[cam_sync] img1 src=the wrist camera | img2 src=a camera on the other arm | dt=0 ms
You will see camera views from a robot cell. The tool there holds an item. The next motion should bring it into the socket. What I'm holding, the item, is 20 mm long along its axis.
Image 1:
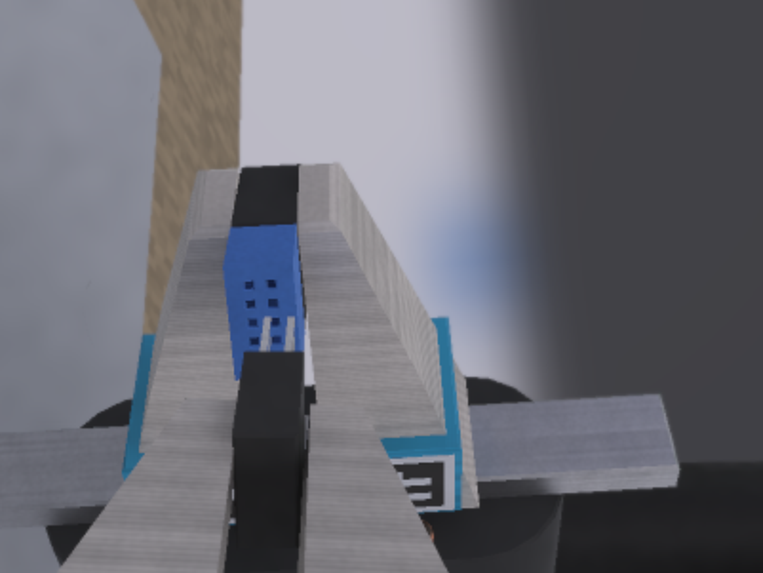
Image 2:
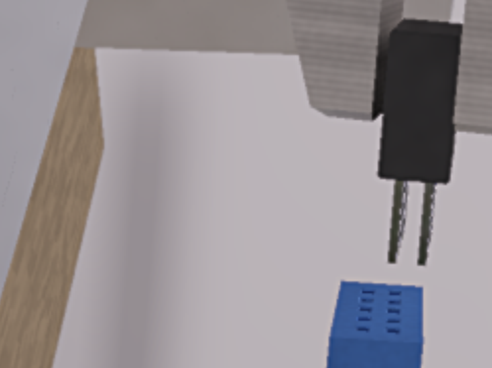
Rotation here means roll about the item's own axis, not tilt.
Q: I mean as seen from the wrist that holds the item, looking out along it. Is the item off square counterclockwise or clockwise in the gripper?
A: Counterclockwise
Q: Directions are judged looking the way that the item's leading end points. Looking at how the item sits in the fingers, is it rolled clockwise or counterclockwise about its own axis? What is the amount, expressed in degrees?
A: Counterclockwise, 5°
